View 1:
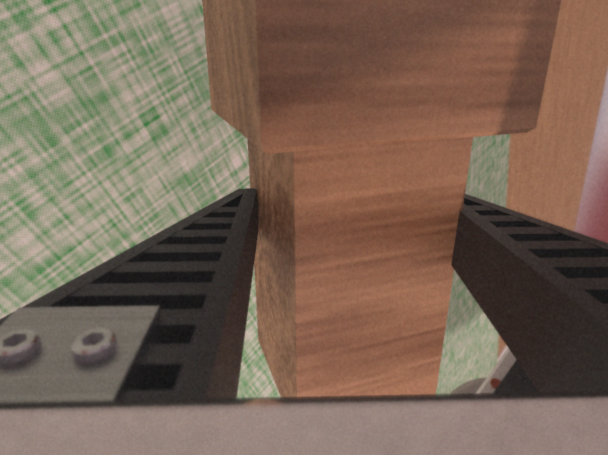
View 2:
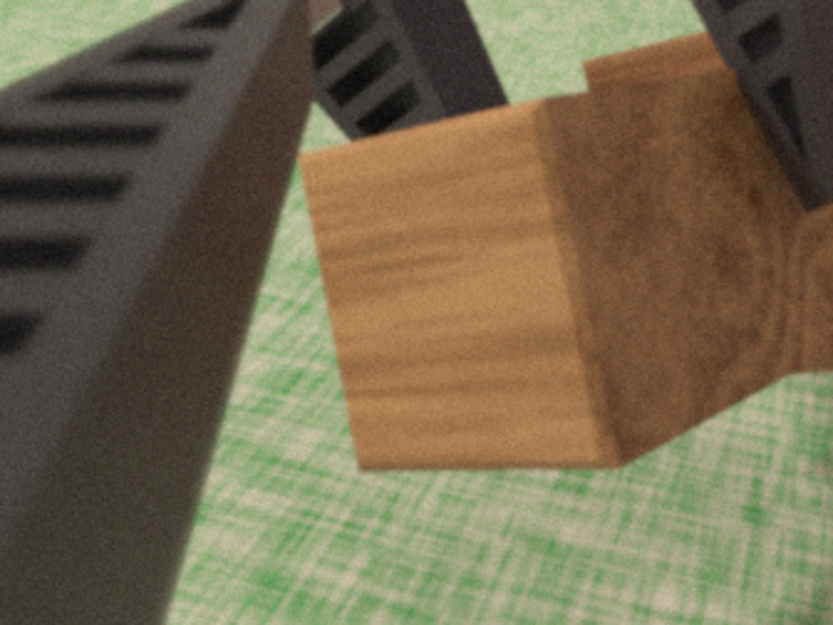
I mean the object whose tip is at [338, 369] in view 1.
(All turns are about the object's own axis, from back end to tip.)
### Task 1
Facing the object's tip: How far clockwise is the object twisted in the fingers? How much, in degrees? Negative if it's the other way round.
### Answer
17.3

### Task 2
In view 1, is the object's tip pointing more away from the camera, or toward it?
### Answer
Away
